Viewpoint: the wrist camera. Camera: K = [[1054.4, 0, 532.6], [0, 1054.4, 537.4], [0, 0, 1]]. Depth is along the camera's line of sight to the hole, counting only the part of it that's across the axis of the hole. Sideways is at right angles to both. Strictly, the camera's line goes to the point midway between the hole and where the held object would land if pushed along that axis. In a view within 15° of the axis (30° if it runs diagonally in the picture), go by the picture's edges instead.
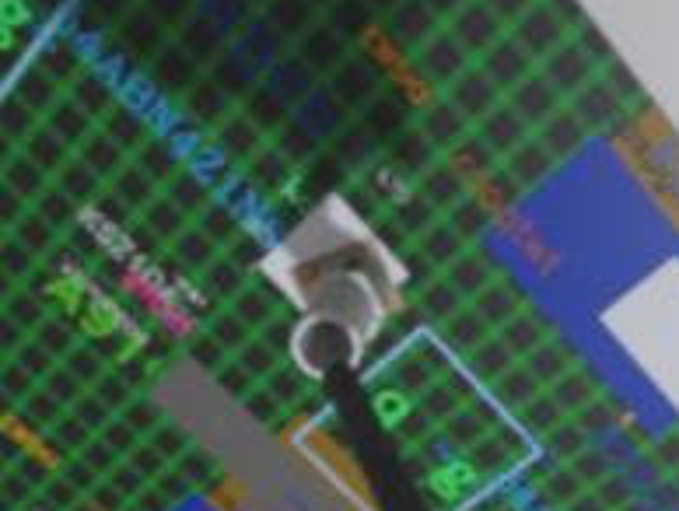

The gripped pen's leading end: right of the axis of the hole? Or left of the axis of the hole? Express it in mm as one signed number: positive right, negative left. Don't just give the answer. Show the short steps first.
Leading end at [330, 358], hole at [326, 347]
Gap along the axis ≈ 5.8 mm
Pushed straight in, it lands at [334, 350]
Its miss has a component of 8.2 px right
Scale that way ≈ 4.76 px/mm
Offset = 8.2 / 4.76 = 1.7 mm
Answer: 1.7
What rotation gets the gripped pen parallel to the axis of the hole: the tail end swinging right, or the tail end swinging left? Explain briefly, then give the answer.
Leading end at [330, 358]
50 mm back along its center line: [377, 455]
If it were straight, that would be at [291, 450]
The difference has a component of 80.7 px right
At about 5.96 px/mm, that's 80.7 / 5.96 = 13.5 mm
Its tail end leans asin(13.5 / 50) = 16° that way, so its leading end points left
Answer: Left
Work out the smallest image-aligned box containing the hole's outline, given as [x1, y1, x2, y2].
[298, 319, 354, 374]
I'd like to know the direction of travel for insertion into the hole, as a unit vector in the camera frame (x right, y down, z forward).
[-0.04, -0.46, 0.89]
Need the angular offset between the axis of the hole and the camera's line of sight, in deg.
19°
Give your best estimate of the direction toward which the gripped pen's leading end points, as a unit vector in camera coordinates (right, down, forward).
[-0.32, -0.47, 0.82]
